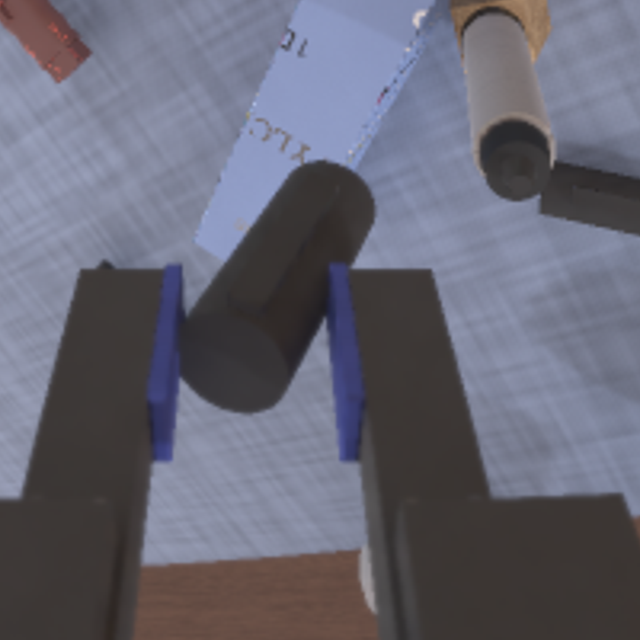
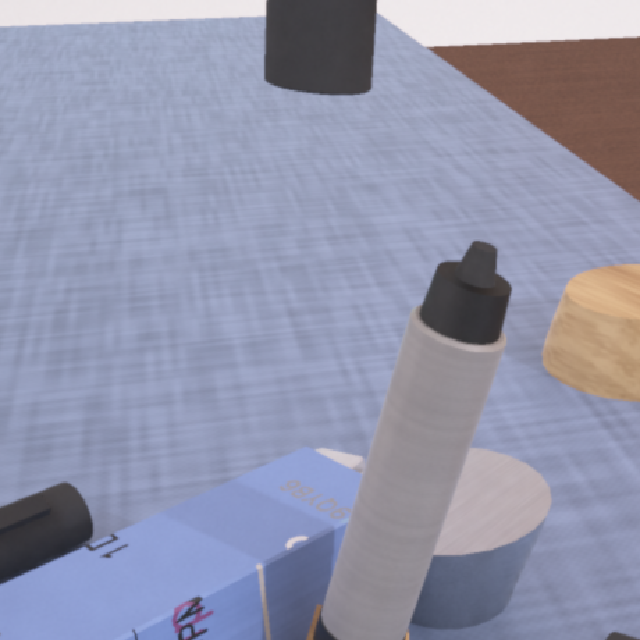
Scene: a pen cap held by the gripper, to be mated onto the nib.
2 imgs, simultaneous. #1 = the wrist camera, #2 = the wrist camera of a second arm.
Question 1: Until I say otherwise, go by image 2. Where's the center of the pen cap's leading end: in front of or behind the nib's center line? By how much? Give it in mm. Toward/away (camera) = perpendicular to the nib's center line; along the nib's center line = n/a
behind, 10 mm
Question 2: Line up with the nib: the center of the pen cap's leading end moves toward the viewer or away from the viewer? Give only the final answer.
toward
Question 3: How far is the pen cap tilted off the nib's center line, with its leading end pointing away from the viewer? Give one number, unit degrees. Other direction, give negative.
-3
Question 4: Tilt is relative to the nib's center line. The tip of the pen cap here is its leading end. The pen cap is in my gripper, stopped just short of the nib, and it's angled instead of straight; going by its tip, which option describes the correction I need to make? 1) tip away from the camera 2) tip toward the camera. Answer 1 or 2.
1
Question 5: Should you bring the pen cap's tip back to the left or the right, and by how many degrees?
The left, 11°
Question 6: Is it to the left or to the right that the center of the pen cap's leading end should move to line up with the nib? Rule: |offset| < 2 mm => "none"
right
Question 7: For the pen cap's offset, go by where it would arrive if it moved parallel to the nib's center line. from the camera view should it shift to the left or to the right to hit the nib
to the right
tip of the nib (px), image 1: (520, 185)
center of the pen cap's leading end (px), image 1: (328, 204)
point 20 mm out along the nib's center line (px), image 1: (530, 247)
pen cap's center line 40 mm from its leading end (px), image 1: (235, 355)
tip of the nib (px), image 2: (484, 246)
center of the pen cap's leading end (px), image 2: (318, 85)
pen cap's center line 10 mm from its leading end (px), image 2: (321, 12)
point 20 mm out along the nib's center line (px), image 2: (527, 114)
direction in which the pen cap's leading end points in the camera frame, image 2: [-0.11, 0.90, 0.42]
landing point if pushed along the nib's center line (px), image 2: (299, 167)
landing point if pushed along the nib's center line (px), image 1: (335, 168)
